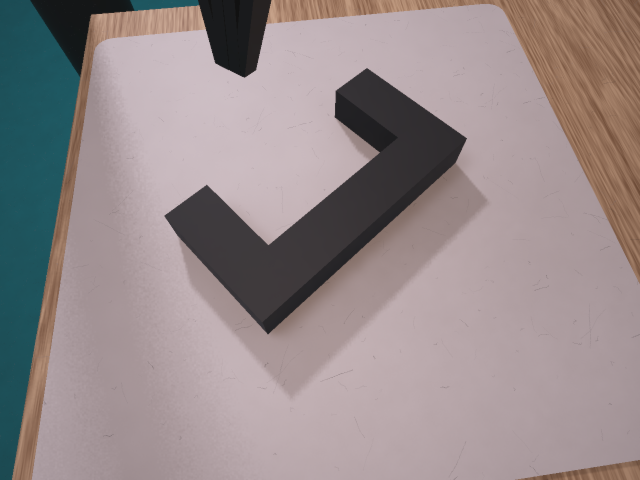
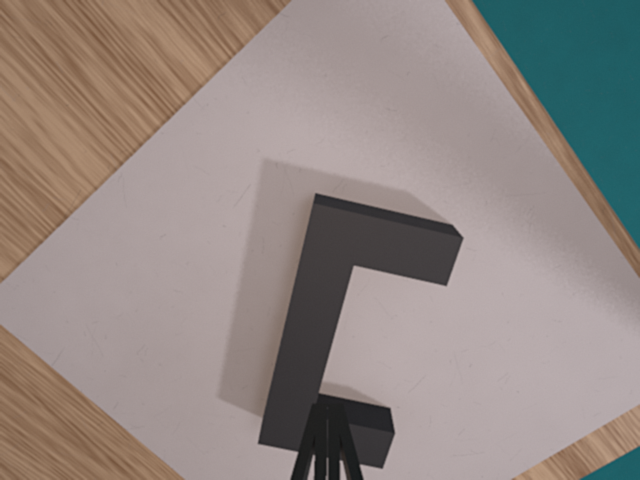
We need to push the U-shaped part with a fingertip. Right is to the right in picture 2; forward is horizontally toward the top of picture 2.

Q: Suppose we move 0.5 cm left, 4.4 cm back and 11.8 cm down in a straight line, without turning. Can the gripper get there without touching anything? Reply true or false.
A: true
